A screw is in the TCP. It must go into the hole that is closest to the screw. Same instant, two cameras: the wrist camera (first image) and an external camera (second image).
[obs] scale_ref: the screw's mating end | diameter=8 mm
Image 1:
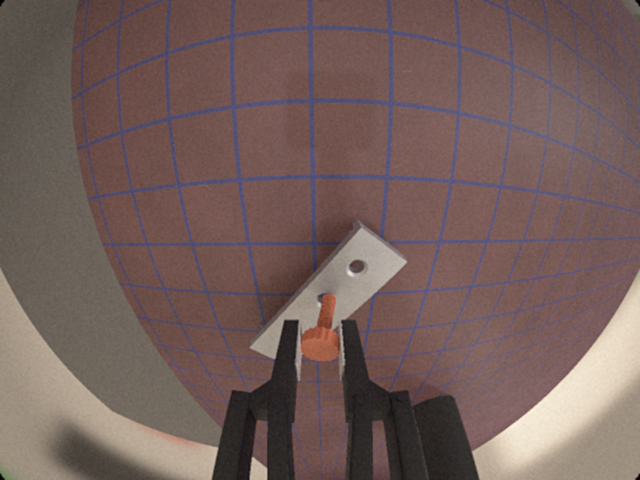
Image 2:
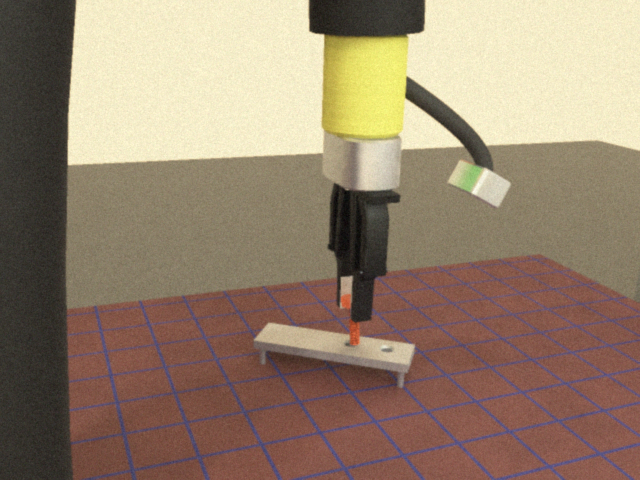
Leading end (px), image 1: x=329, y=298
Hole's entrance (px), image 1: x=324, y=300
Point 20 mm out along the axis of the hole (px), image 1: x=325, y=325
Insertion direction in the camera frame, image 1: [0.00, -0.47, 0.88]
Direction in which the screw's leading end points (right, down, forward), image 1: [0.16, -0.47, 0.87]
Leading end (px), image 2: x=354, y=343
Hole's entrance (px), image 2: x=350, y=343
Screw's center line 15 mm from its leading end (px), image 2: x=354, y=325
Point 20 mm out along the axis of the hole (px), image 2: x=351, y=319
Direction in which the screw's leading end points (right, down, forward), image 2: [0.04, 0.99, 0.16]
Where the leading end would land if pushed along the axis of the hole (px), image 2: x=354, y=344
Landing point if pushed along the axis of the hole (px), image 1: x=329, y=297
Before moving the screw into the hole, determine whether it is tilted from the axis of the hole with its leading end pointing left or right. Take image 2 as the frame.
Right
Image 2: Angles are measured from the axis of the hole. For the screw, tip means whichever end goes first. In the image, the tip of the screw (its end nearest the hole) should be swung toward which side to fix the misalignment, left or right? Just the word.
left
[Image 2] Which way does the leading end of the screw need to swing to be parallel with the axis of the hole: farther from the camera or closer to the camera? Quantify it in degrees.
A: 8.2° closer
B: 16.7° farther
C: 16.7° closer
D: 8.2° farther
D
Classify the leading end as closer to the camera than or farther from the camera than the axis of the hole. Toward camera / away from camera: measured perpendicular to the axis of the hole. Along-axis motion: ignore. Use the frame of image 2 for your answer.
Closer
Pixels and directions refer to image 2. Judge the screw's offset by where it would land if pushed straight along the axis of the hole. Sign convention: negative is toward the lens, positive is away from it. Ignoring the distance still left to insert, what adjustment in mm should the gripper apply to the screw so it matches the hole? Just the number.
1.6
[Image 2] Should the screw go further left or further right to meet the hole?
left
